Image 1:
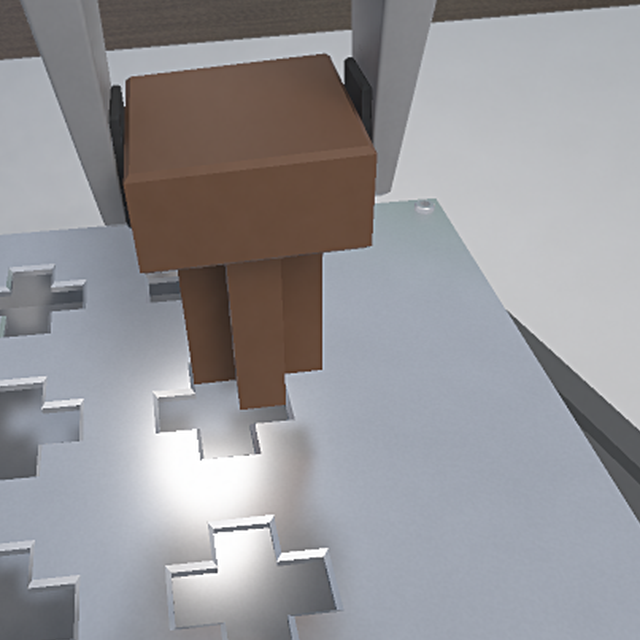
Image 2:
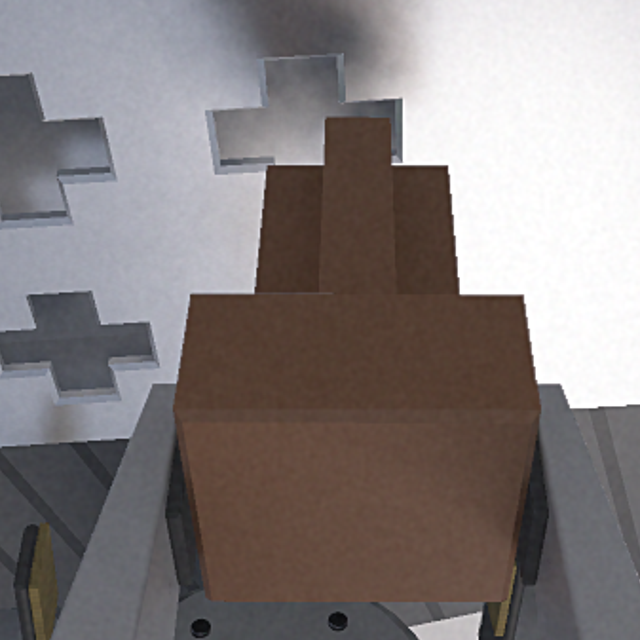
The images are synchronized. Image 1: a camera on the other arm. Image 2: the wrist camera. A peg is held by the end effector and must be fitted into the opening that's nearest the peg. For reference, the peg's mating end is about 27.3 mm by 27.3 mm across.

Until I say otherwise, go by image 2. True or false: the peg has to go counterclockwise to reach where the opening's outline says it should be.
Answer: True.
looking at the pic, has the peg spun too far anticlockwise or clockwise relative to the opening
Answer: clockwise
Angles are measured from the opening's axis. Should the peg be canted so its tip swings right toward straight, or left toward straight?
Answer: Left
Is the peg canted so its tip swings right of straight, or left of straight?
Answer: Right
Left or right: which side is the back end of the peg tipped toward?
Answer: Left
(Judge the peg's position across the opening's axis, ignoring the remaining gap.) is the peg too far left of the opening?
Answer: no
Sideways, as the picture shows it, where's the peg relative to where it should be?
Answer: Too far right
